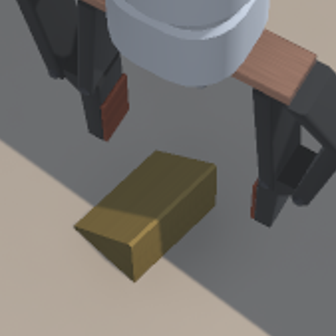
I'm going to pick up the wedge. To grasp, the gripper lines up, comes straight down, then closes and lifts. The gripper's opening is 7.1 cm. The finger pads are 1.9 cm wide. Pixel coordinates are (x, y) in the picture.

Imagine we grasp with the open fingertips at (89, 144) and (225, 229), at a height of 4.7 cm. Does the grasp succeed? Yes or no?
No
